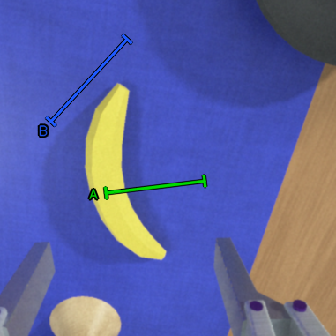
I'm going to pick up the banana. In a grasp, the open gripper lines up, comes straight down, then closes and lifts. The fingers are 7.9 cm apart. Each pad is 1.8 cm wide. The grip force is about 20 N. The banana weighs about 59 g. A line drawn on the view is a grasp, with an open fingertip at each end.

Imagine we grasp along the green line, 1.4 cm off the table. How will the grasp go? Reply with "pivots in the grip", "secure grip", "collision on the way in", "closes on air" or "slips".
collision on the way in
